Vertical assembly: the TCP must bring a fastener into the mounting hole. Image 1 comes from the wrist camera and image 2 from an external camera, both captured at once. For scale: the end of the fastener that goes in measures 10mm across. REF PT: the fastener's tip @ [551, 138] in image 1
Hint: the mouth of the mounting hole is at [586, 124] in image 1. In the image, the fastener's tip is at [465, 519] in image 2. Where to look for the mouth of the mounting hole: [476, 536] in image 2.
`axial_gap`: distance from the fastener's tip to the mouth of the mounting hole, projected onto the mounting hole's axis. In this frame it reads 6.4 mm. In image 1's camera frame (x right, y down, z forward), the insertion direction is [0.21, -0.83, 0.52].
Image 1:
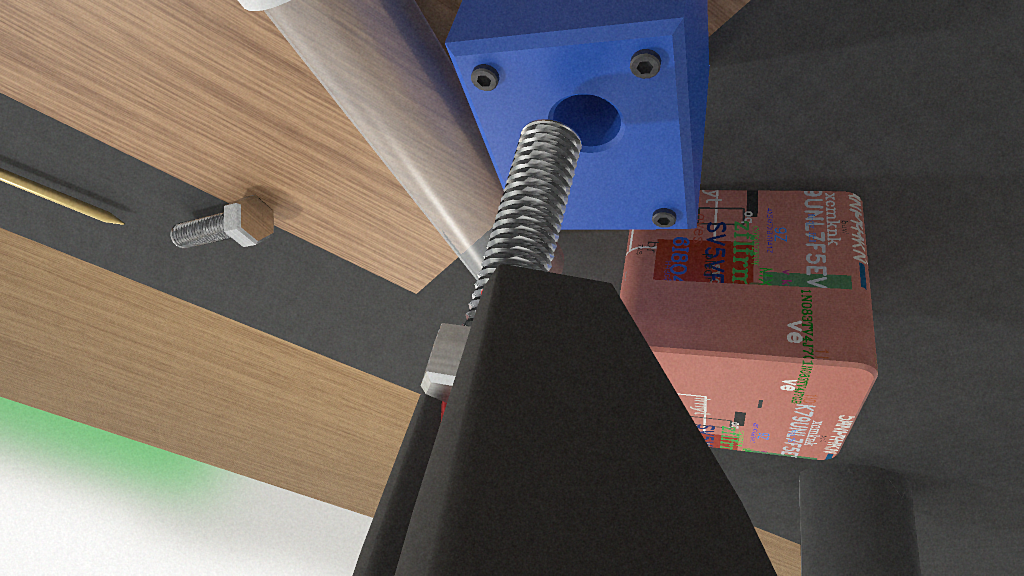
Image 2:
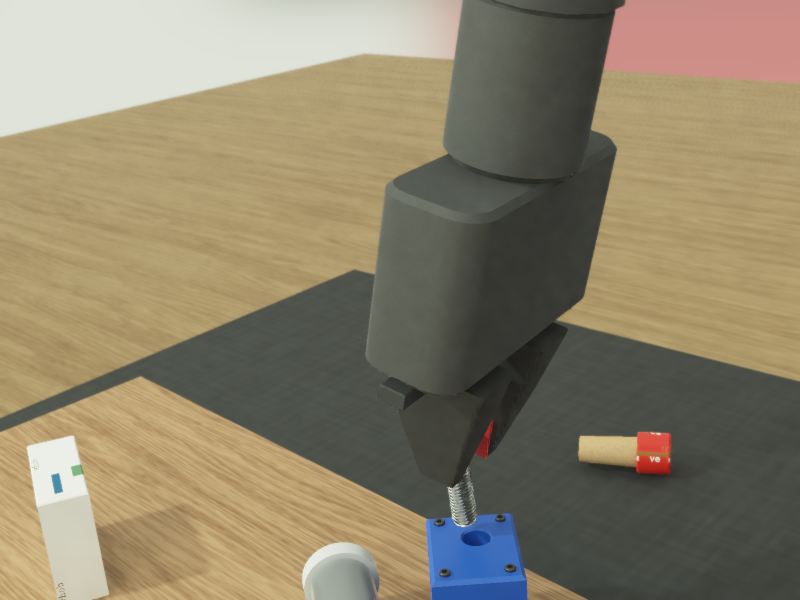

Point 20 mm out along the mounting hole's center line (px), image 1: [565, 219]
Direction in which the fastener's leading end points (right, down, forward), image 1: [0.25, -0.89, 0.38]
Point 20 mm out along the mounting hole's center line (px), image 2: [474, 493]
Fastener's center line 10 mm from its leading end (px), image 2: [462, 500]
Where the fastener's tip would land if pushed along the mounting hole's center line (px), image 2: [465, 532]
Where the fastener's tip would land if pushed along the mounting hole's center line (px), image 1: [558, 110]

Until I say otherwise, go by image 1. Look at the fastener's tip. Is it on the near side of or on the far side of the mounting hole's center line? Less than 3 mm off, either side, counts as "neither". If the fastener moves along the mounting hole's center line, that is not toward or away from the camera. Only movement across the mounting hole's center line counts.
neither

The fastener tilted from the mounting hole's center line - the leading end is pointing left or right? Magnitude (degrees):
Right, 2°

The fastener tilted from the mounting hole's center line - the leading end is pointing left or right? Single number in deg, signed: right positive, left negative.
2

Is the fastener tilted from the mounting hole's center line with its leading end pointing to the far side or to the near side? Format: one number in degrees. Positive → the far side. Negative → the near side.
-9

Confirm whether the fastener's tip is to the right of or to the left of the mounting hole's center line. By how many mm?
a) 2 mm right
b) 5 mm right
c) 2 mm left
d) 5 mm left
d

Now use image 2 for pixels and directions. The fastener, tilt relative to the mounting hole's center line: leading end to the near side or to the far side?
Far side
